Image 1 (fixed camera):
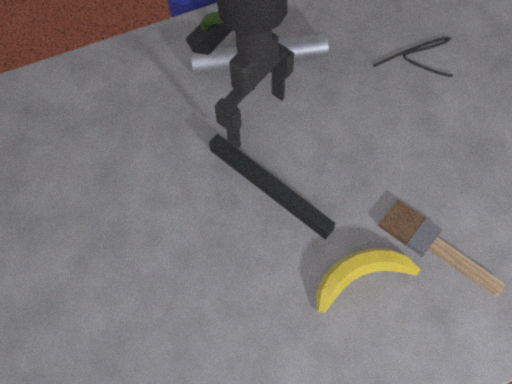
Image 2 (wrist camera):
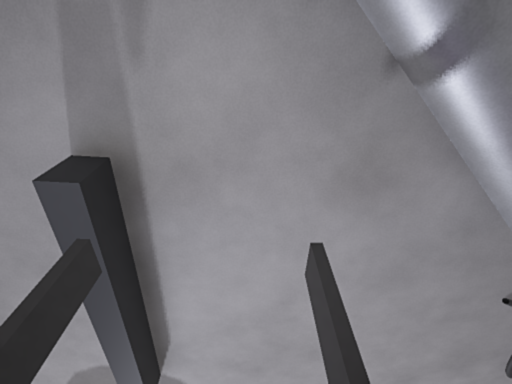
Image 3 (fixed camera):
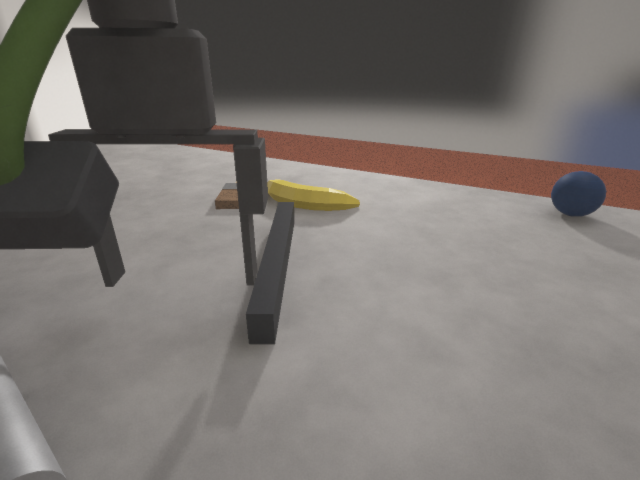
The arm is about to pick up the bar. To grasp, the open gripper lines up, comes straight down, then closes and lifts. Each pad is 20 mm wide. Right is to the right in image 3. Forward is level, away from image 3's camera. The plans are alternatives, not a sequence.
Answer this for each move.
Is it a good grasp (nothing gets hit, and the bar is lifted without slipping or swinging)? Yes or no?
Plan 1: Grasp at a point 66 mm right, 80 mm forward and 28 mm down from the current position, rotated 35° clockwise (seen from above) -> Yes
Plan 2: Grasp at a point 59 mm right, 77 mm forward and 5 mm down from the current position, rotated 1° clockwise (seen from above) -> No
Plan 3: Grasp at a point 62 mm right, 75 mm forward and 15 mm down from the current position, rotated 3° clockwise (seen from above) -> Yes
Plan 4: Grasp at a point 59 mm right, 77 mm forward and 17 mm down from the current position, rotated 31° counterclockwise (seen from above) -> Yes
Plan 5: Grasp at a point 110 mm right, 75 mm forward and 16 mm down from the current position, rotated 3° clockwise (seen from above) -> No
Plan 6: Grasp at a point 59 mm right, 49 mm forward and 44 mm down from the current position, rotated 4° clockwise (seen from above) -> No
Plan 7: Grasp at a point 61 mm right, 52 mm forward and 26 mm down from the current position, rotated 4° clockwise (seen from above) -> Yes
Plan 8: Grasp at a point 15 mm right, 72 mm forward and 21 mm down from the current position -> No
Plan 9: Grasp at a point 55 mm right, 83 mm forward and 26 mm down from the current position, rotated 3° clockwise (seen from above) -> Yes
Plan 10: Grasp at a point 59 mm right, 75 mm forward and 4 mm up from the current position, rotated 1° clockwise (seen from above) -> No
